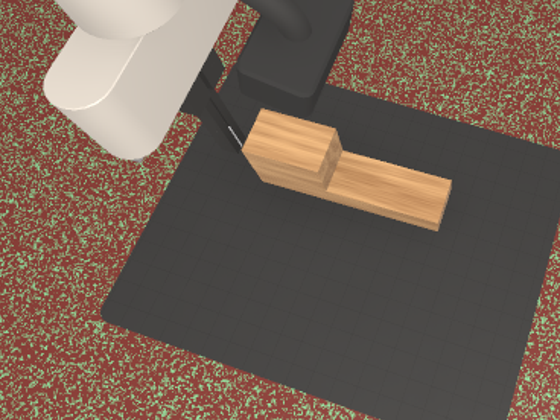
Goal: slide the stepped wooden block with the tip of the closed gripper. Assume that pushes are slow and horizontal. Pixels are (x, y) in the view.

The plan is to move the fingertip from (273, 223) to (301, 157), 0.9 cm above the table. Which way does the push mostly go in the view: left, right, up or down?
up

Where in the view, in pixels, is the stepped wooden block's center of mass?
(330, 168)

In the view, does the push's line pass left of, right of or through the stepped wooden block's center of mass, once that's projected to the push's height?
Left of it

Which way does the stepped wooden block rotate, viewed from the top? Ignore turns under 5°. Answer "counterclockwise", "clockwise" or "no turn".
clockwise
